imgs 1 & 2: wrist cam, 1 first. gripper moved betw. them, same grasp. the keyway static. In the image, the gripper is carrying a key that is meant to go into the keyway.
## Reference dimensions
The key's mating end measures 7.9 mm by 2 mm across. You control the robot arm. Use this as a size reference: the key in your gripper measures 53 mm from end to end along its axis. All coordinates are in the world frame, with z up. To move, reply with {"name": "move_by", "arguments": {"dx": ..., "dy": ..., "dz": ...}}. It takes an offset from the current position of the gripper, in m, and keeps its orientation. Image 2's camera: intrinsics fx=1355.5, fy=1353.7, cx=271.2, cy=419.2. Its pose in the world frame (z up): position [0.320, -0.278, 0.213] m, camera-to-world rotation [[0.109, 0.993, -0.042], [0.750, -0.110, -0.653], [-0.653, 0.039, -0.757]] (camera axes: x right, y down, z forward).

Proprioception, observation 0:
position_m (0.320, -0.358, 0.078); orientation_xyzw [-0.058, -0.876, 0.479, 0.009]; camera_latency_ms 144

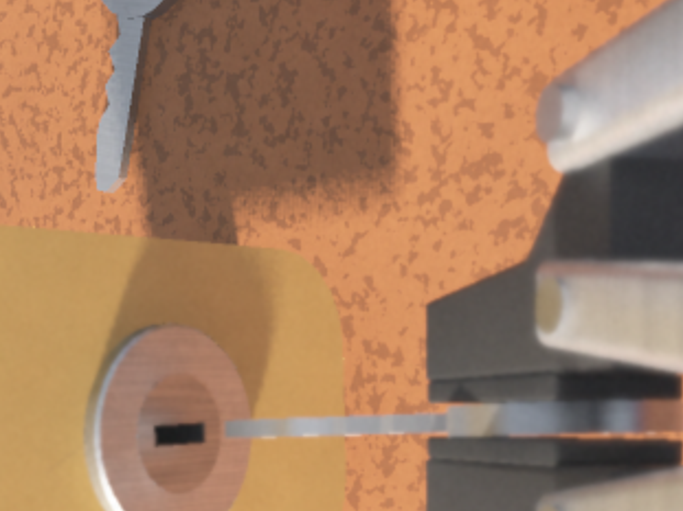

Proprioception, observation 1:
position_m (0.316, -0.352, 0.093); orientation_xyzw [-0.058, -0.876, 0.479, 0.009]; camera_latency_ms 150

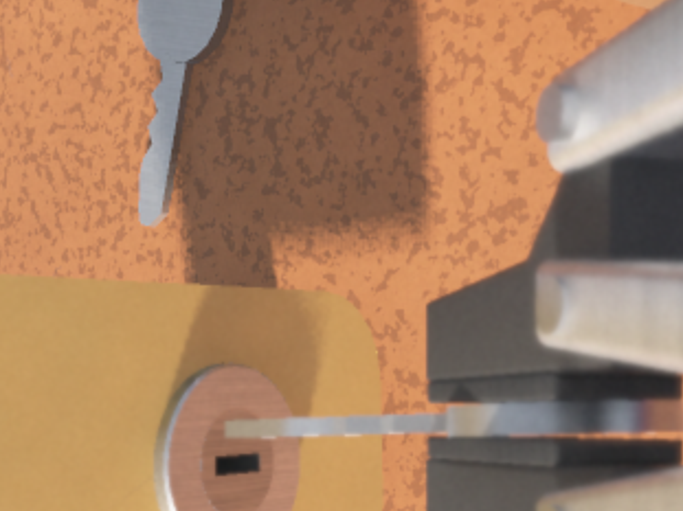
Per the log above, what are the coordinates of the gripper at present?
(0.316, -0.352, 0.093)
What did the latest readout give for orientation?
[-0.058, -0.876, 0.479, 0.009]
